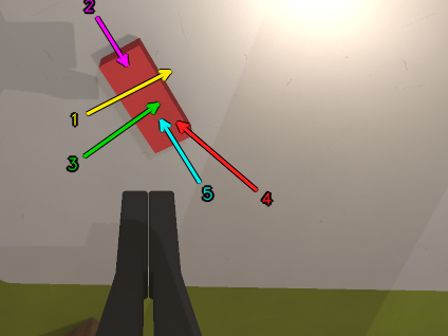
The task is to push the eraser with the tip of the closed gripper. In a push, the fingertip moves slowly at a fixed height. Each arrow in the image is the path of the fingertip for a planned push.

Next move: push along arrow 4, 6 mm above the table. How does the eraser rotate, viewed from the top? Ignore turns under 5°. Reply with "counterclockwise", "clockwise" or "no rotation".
no rotation
